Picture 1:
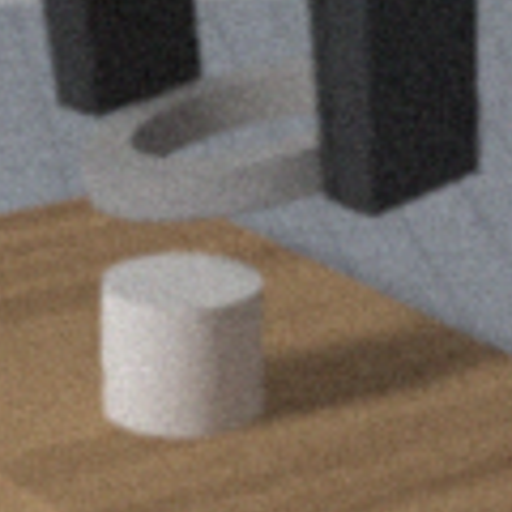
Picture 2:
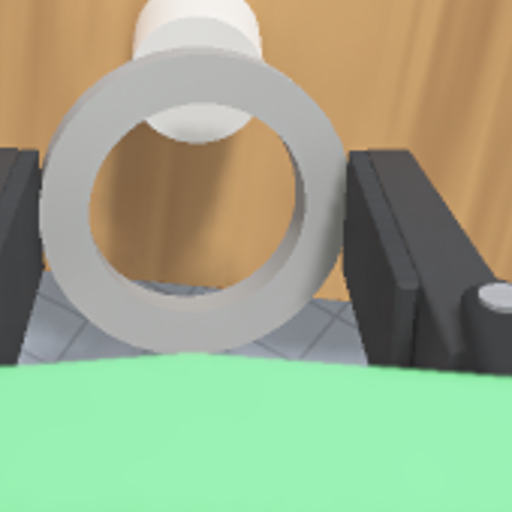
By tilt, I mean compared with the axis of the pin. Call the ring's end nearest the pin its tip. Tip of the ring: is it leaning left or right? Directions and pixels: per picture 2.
Left.
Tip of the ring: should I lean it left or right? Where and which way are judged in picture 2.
Right.
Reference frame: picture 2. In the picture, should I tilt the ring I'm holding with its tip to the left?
No
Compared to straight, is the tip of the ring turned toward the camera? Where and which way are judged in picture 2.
No
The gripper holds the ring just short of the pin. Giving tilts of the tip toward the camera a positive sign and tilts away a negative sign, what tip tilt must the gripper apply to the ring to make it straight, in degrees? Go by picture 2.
+10°
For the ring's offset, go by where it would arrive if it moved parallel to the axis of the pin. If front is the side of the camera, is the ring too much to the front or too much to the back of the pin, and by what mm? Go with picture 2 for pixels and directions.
Too much to the back, 10.5 mm.
